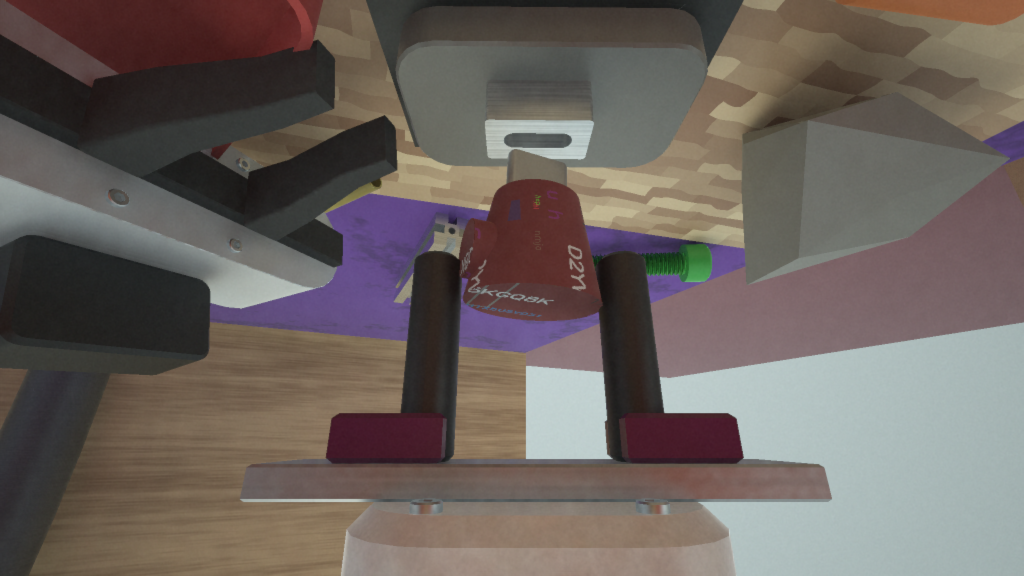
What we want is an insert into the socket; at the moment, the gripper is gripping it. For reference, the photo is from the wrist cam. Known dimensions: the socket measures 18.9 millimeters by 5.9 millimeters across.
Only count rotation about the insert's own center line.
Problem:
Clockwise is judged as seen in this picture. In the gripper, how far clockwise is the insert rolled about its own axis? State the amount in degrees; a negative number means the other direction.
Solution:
21
